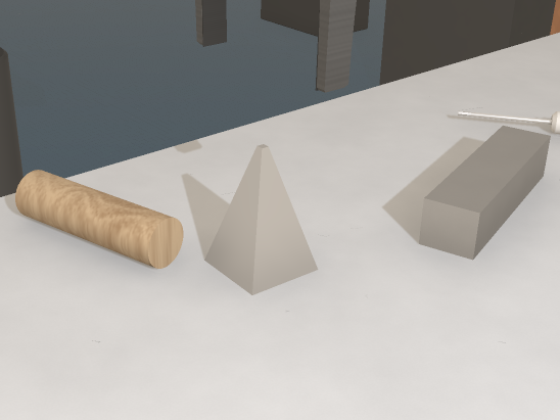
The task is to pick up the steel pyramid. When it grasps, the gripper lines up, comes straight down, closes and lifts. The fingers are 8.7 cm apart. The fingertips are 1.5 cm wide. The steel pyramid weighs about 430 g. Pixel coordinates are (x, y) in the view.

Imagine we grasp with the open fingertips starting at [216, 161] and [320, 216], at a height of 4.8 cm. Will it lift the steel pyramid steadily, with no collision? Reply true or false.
true
